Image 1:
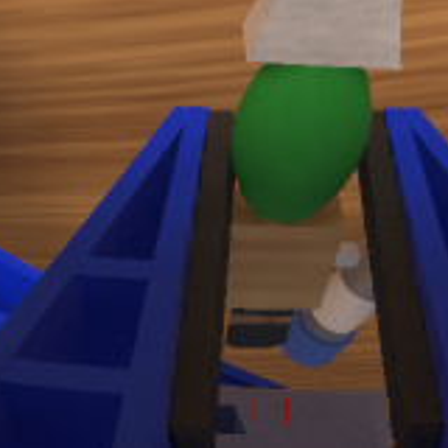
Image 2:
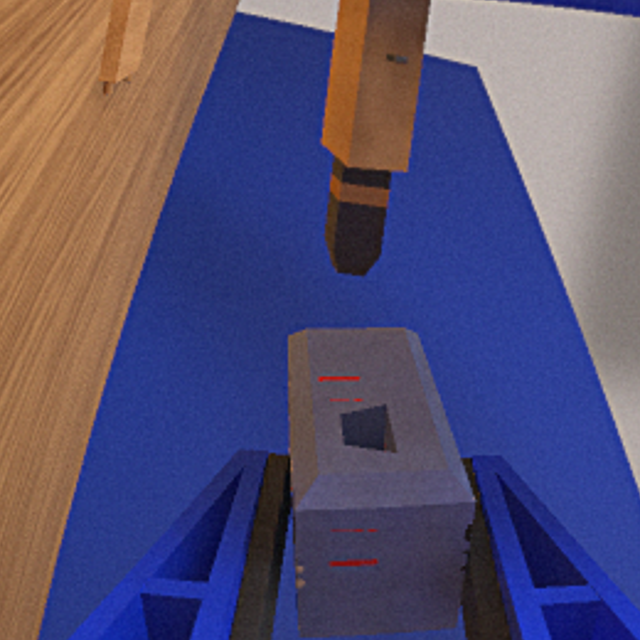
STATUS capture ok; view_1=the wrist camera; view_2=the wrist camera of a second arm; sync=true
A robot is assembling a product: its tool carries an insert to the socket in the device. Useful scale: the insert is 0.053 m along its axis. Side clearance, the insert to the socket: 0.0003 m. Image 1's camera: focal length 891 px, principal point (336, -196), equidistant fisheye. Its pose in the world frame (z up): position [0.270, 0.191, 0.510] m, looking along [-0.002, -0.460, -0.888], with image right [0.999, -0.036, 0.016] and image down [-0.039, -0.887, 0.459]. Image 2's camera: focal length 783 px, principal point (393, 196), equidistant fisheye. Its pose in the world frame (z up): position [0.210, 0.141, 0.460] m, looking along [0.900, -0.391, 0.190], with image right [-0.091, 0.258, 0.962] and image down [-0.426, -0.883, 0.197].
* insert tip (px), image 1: (250, 340)
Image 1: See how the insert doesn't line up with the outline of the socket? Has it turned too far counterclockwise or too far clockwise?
counterclockwise
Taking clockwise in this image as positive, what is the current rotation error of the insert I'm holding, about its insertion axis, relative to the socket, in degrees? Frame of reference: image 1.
-7°
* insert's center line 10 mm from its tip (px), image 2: (363, 133)
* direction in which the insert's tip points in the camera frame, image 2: [-0.13, 0.97, 0.19]
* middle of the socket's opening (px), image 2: (366, 428)
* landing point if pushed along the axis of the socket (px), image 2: (343, 403)
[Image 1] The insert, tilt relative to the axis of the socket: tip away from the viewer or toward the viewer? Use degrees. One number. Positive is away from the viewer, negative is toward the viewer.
6
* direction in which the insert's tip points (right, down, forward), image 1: [-0.19, 0.91, 0.36]
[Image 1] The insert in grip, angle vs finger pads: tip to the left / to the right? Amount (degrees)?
9° left
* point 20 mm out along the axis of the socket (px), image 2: (377, 175)
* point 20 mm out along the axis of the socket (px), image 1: (212, 294)
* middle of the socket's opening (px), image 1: (214, 418)
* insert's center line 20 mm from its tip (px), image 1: (283, 207)
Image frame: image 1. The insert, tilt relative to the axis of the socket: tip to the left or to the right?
left
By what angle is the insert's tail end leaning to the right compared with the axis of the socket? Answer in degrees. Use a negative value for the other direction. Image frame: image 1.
6
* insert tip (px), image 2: (346, 269)
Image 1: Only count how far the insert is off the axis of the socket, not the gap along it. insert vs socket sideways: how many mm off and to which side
3.5 mm, right
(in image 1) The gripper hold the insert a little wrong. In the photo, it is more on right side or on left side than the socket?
Right side
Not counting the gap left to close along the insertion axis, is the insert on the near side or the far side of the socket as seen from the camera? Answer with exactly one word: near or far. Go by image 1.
far
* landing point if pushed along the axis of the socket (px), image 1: (249, 408)
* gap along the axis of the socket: 11.8 mm
